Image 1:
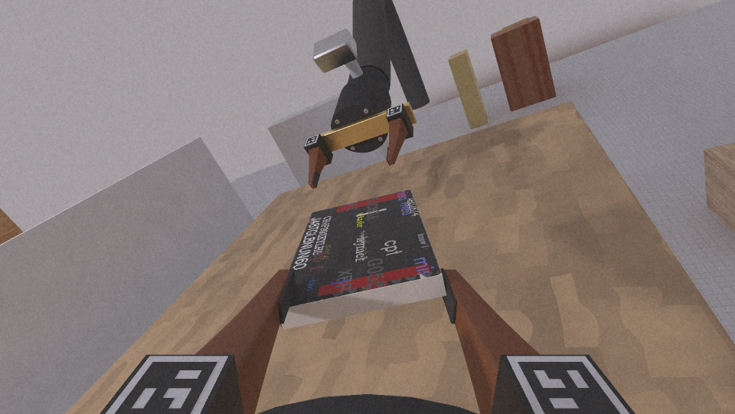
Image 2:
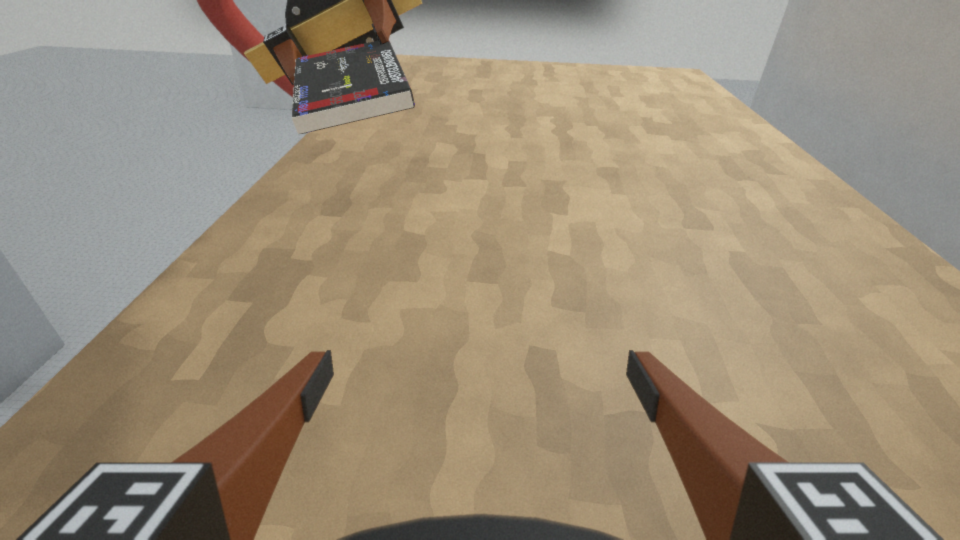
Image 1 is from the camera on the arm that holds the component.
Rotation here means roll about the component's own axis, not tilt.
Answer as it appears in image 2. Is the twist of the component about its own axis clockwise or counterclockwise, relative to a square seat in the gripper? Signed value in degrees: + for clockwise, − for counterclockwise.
14

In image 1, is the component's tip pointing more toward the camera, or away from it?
away

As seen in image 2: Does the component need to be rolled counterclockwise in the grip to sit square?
yes
